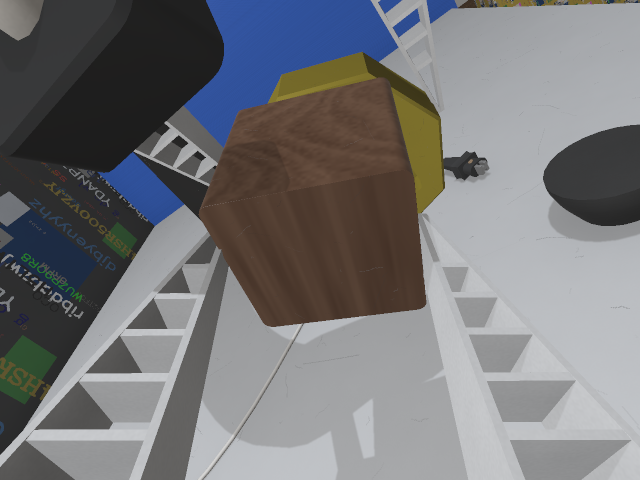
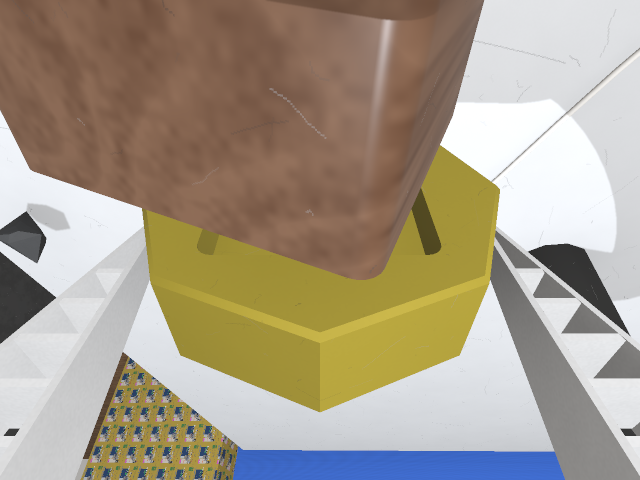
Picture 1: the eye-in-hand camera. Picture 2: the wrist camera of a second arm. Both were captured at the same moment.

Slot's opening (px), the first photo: (346, 178)
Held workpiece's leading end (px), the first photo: (326, 161)
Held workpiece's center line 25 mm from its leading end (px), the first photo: (325, 203)
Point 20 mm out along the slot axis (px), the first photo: (348, 204)
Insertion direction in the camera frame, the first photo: [-0.01, -0.67, 0.74]
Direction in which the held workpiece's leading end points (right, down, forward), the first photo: [0.03, -0.69, 0.72]
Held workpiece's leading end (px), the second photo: (274, 133)
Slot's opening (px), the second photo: (319, 186)
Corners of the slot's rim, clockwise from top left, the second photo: (234, 139), (403, 139), (445, 254), (193, 254)
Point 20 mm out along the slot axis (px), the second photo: (319, 112)
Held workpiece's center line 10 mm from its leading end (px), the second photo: (271, 71)
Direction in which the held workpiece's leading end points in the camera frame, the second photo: [-0.04, 0.76, 0.65]
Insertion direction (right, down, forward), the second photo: [0.00, 0.76, 0.65]
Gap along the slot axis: 27.0 mm
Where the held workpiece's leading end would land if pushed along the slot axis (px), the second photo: (283, 252)
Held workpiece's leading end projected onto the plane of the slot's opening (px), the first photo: (325, 127)

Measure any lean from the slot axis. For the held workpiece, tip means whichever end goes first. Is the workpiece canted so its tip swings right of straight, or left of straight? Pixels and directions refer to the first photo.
Right

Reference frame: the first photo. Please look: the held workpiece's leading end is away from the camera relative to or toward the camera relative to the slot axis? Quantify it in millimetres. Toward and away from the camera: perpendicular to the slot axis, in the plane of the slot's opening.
25.9 mm toward

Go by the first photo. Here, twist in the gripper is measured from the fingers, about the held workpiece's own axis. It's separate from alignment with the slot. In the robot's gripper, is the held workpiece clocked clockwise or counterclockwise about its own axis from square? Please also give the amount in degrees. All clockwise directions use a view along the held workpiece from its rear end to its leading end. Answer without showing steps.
13° counterclockwise

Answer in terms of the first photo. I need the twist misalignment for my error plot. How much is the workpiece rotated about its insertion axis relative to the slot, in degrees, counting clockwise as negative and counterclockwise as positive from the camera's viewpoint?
-24°

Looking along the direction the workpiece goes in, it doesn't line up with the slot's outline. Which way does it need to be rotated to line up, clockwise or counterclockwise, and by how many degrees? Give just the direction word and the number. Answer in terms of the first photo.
counterclockwise 24

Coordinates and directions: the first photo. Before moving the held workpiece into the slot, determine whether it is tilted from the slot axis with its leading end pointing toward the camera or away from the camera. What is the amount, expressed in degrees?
1° toward

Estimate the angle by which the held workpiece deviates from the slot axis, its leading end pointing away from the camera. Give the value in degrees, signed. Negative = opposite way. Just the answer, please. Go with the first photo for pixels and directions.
-1

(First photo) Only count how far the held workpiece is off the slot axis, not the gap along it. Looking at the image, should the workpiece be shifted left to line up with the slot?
No

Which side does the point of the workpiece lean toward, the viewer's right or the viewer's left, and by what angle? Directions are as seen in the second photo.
The viewer's left, 2°

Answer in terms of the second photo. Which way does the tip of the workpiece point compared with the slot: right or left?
Left
